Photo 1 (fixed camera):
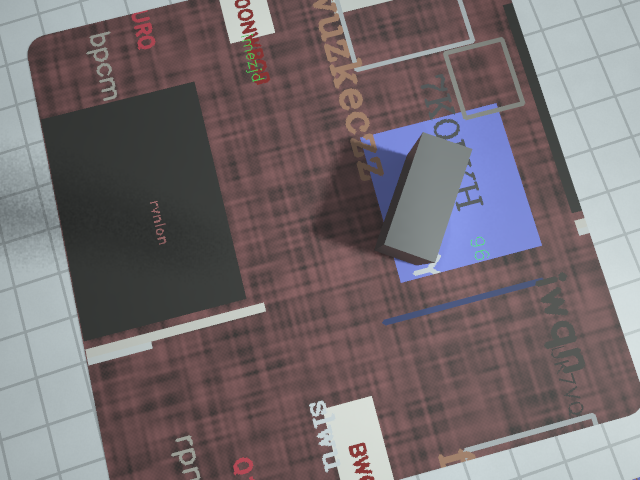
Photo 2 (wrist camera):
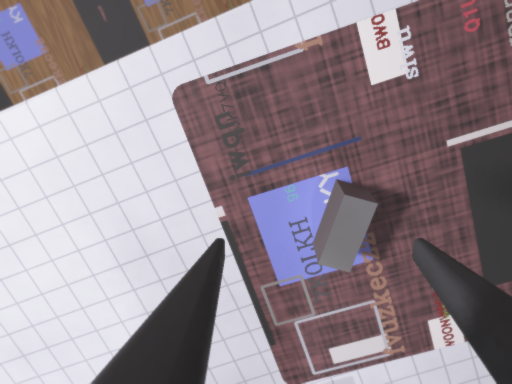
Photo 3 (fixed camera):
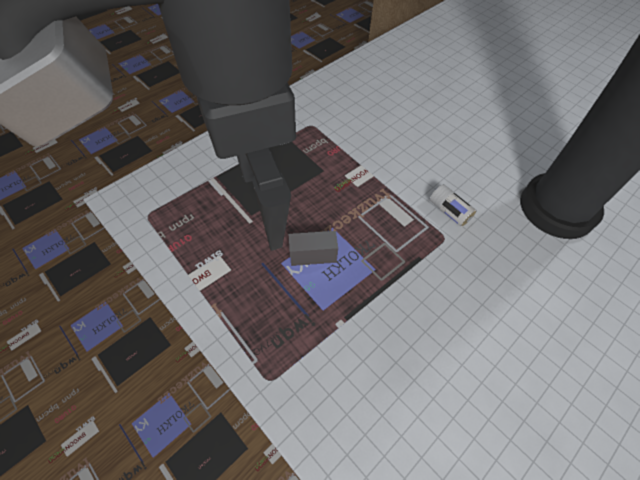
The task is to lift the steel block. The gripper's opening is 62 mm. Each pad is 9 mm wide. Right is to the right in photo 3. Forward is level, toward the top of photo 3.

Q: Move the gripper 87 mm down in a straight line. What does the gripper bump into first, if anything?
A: Nothing
